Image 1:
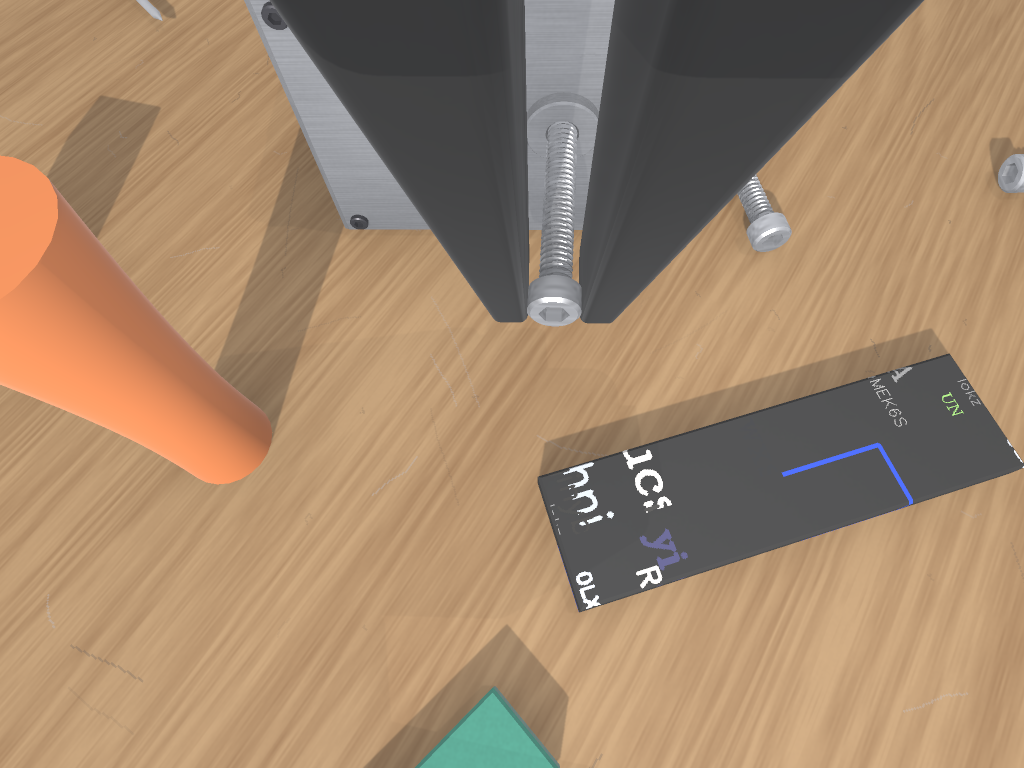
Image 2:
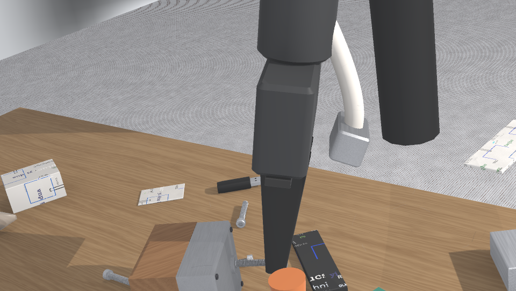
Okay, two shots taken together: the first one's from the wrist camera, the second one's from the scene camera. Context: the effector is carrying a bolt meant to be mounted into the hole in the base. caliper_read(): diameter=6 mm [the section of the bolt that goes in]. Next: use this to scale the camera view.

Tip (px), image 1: (562, 131)
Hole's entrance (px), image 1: (562, 134)
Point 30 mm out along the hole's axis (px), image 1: (562, 258)
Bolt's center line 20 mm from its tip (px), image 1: (558, 212)
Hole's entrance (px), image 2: (235, 264)
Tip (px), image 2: (236, 263)
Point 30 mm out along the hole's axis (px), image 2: (272, 262)
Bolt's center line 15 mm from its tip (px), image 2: (254, 262)
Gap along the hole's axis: 0.3 mm
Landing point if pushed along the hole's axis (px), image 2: (235, 263)
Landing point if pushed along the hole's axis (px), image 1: (562, 130)
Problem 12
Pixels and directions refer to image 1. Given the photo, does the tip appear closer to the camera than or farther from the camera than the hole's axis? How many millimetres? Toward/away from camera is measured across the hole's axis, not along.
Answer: 0.9 mm closer
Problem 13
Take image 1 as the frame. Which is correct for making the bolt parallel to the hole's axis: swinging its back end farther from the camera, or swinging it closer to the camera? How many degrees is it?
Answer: 0 deg
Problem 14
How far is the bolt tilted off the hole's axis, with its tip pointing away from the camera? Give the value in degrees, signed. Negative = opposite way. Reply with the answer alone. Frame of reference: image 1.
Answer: 0
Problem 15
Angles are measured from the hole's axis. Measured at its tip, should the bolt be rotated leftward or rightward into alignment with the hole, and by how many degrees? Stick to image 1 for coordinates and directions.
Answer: Leftward, 2°
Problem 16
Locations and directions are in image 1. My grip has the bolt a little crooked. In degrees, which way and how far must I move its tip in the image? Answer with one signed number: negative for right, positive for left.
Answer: 2°
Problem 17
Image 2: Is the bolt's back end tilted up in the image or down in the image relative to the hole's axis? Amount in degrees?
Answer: 1 deg down
